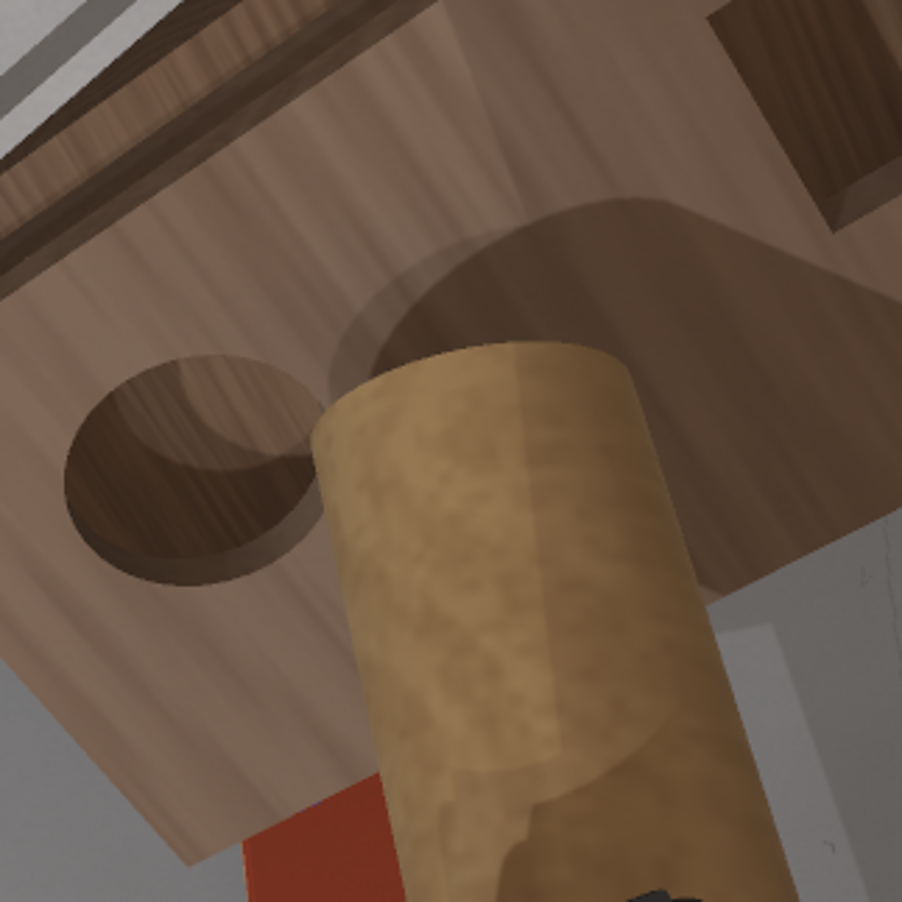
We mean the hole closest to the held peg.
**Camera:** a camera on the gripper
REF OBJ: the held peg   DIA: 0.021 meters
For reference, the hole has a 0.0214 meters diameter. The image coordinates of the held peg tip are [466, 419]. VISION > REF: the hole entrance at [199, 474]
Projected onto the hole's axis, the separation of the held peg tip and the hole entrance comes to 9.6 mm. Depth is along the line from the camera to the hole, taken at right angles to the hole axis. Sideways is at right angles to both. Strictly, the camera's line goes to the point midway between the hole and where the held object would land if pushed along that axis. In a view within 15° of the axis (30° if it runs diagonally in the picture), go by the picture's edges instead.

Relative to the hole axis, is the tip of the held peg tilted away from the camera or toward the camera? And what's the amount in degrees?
Toward, 31 deg
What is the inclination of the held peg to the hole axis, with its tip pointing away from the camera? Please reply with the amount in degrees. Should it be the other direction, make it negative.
-31
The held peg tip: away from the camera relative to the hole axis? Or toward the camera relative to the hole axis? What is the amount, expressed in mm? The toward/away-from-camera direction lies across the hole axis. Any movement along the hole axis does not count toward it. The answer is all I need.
0 mm
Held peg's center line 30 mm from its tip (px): [576, 834]
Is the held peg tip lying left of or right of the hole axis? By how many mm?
Right, 19 mm
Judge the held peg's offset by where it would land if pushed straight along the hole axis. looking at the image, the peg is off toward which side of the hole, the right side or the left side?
the right side
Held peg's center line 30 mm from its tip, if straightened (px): [649, 666]
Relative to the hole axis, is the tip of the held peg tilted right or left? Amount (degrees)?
Right, 14 deg
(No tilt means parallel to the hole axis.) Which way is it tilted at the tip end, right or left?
right
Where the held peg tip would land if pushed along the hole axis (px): [424, 361]
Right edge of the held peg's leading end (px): [631, 379]
